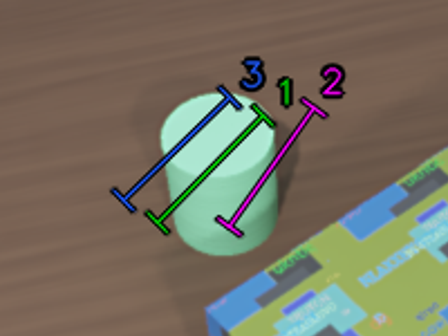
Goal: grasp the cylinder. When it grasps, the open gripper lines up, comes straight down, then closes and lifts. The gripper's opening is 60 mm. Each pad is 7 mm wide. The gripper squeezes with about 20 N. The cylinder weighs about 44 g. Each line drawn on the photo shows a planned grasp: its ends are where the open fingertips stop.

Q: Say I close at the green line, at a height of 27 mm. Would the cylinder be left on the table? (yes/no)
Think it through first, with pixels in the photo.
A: Open fingertips: (157, 222) and (263, 115)
Way in: clear.
The fingers overlap it by 17 mm from their tips.
Width at the pads: 37 mm
Once gripped, the pads press on it head-on.
Weight: about 44 g
Center of mass: (221, 175), 2 mm horizontally from the middle of where it's gripped
The pads can hold that.
Answer: no
